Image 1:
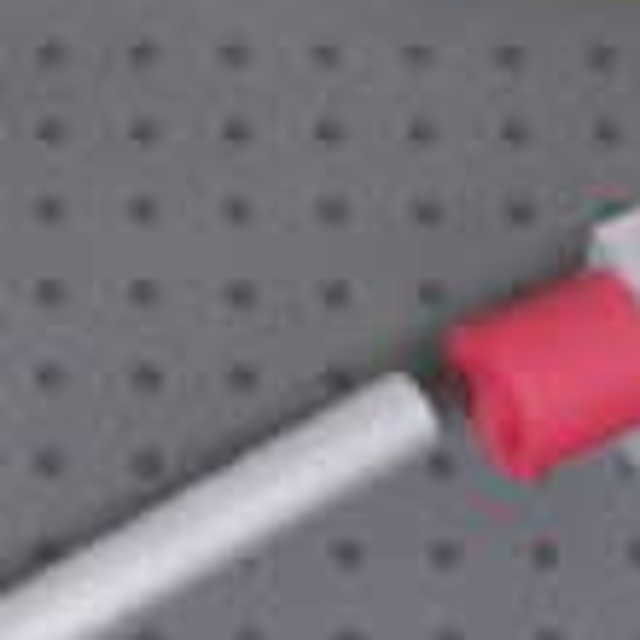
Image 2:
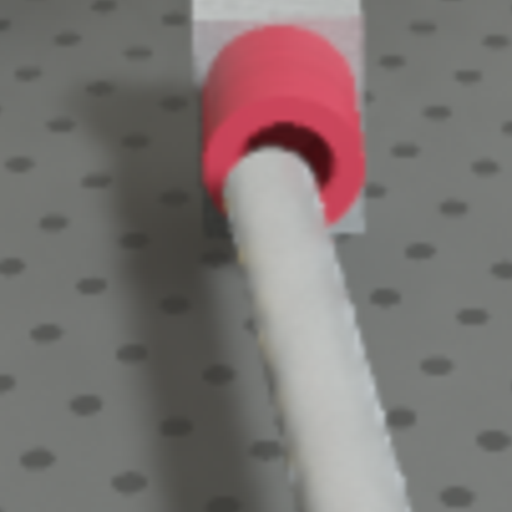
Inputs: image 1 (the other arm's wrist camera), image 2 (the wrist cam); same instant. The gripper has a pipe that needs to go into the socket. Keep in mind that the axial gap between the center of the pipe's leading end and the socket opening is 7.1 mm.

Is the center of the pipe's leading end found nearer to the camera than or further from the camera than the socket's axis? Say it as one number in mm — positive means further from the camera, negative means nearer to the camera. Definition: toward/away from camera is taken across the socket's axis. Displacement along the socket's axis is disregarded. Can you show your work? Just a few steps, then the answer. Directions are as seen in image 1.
Image 1: leading end at (412, 411), socket at (491, 404)
Image 2: leading end at (269, 190), socket at (284, 169)
Let g be the gap along the axis, d the offset away from image 1's camera, and s the offset downward in image 1
s ≈ -2.2 mm
In image 1 it looks 6.4 mm out along the axis: 0.95 g + 0.31 d = 6.4
In image 2 it looks 1.7 mm out along the axis: 0.49 g + 0.79 d + 0.36 s = 1.7
Solving: g = 7.2 mm, d = -1.3 mm
Answer: -1.3

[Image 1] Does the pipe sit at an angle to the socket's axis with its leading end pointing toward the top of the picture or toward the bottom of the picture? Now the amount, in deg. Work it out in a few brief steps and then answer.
Leading end at (412, 411)
30 mm back along its center line: (120, 580)
If it were straight, that would be at (102, 550)
The difference has a component of 33.8 px toward the bottom of the picture
At about 11.88 px/mm, that's 33.8 / 11.88 = 2.8 mm
Its tail end leans asin(2.8 / 30) = 5° that way, so its leading end points toward the top of the picture
Answer: up, 5°

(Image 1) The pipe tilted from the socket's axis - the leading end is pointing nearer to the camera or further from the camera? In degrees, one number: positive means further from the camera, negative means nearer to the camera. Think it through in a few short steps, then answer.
If it were straight, the pipe would be seen about 73° from end-on
It's seen about 71° from end-on
Its tail end leans 73 - 71 = 2° nearer to the camera, so its leading end points further from the camera
Answer: 2
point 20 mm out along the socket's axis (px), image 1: (288, 495)
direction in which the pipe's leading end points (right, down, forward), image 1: [0.85, -0.46, 0.25]
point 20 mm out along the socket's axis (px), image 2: (293, 288)
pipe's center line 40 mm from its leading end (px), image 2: (339, 457)
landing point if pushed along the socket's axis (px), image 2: (266, 150)
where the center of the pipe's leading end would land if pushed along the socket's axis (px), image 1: (484, 379)
